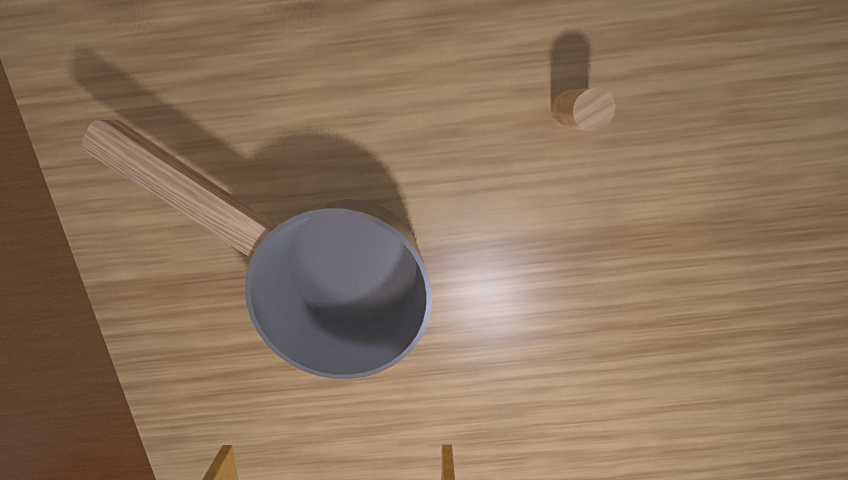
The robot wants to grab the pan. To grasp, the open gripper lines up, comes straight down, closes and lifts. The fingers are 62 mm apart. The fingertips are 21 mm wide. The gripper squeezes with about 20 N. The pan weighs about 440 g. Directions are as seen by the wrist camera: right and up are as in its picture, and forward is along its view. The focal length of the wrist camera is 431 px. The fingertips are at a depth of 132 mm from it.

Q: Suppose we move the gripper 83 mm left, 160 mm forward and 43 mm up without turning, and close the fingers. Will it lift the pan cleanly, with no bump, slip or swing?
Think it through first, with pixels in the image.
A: Open fingertips: (218, 279) and (309, 280)
Their height above the table: 39 mm
Way in: clear.
The fingers overlap it by 21 mm from their tips.
Width at the pads: 7 mm
Once gripped, the pads press on it head-on.
Weight: about 440 g
Center of mass: (338, 271), 49 mm horizontally from the middle of where it's gripped
The pads can hold that.
Answer: Yes.

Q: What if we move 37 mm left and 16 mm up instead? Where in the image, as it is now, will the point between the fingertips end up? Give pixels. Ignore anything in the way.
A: (219, 419)

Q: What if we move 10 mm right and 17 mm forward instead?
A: (377, 444)

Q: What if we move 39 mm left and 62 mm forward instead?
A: (279, 396)

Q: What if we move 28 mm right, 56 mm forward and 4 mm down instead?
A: (428, 409)

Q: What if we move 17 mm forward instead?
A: (349, 444)
